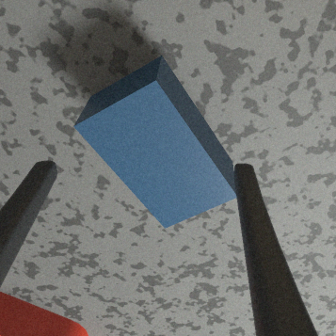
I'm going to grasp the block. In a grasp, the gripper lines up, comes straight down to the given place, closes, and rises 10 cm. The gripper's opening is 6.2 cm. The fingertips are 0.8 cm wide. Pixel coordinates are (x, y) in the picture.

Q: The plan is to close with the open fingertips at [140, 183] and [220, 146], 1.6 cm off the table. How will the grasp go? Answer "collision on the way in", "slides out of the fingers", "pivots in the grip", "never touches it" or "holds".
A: holds
